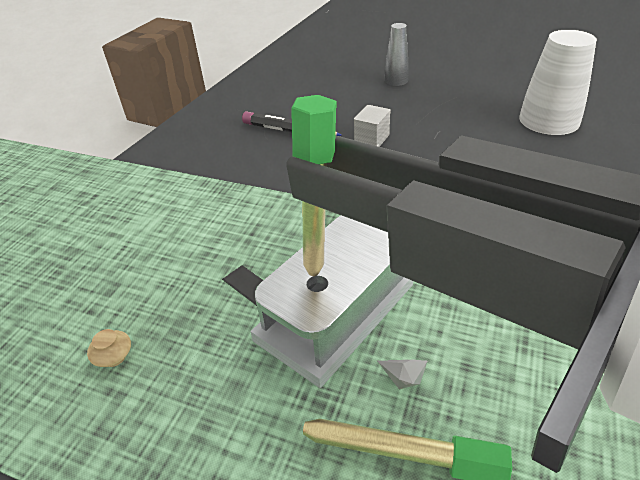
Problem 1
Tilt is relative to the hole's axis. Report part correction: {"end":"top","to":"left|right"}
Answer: {"end":"top","to":"left"}
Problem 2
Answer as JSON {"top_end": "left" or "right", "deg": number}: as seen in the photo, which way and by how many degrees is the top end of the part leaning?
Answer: {"top_end": "right", "deg": 4}
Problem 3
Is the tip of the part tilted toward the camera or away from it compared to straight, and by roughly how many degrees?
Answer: Toward the camera, 4°
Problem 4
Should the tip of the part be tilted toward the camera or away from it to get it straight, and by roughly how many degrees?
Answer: Away from the camera, 4°
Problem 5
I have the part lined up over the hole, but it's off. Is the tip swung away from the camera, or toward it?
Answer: Toward the camera.
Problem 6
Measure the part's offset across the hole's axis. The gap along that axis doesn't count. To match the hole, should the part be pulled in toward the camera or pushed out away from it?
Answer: Pulled in
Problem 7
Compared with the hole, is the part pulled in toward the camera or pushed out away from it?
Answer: Pushed out
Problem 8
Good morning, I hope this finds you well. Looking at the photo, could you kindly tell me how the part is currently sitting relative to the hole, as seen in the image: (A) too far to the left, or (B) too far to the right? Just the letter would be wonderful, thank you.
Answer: A
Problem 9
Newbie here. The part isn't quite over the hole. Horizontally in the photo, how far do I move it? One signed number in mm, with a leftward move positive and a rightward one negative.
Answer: -1 mm
